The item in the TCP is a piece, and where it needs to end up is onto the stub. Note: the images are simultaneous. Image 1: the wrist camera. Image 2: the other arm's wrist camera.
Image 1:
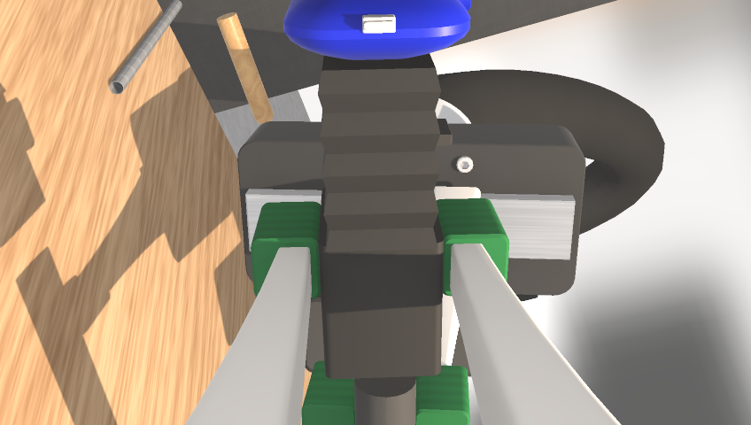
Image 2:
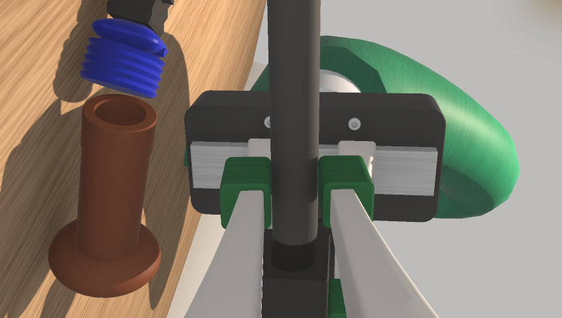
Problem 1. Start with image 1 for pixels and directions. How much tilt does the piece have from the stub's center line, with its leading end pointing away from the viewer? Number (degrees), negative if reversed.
1
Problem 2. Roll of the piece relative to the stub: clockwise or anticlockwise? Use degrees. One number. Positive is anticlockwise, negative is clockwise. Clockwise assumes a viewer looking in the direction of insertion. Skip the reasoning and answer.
0
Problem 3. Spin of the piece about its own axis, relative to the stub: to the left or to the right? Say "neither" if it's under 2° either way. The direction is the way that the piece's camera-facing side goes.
neither
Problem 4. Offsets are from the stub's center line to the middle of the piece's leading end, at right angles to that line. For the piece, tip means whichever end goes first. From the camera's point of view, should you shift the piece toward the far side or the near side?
The far side
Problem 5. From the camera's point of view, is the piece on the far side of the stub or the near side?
The near side
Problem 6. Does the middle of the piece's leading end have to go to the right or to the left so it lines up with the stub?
Right
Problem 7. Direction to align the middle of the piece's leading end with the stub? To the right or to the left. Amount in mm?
0.7 mm right
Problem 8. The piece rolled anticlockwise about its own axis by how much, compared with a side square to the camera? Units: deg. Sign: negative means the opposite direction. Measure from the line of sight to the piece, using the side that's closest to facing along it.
2
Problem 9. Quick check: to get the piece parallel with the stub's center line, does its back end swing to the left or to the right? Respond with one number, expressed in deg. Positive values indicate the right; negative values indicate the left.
1
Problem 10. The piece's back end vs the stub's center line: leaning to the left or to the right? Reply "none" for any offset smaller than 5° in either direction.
none
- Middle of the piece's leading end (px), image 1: (380, 338)
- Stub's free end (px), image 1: (384, 371)
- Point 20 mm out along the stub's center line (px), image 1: (384, 270)
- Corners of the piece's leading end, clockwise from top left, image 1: (328, 305), (428, 302), (441, 376), (324, 380)
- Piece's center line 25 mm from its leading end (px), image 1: (378, 204)
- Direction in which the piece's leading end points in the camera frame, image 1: [0.02, 0.91, 0.42]
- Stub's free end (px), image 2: (295, 229)
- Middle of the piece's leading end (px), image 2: (292, 253)
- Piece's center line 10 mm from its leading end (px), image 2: (292, 285)
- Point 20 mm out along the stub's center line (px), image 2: (295, 296)
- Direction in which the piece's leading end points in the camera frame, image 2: [-0.01, -0.91, -0.42]
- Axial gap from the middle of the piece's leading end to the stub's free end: 7.8 mm
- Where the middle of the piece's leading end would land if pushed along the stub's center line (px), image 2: (292, 226)
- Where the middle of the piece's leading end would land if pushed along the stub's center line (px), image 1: (380, 376)
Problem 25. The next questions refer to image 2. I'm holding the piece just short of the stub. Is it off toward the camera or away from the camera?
It's off away from the camera.
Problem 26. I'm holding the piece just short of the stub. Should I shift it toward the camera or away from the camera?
I should shift it toward the camera.
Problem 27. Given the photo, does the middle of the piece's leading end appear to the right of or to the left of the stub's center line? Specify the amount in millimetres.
0.6 mm left
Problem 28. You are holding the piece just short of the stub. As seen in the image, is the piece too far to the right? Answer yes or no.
No
